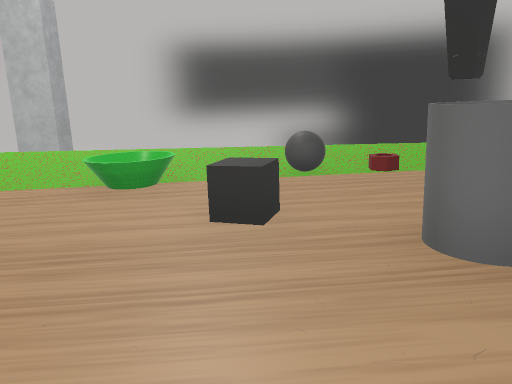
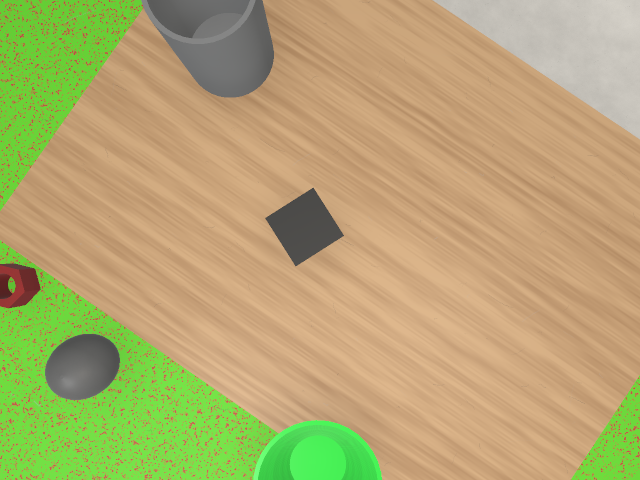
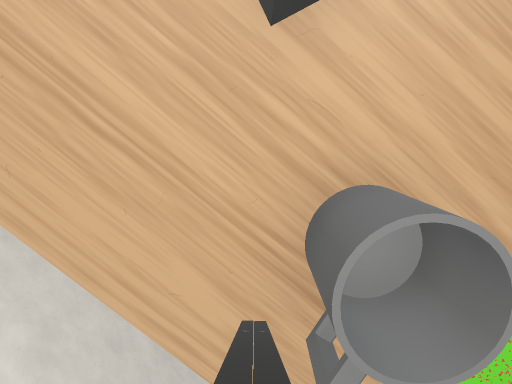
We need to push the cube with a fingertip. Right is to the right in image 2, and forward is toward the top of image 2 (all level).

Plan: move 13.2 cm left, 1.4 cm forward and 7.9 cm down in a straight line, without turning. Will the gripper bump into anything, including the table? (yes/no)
yes
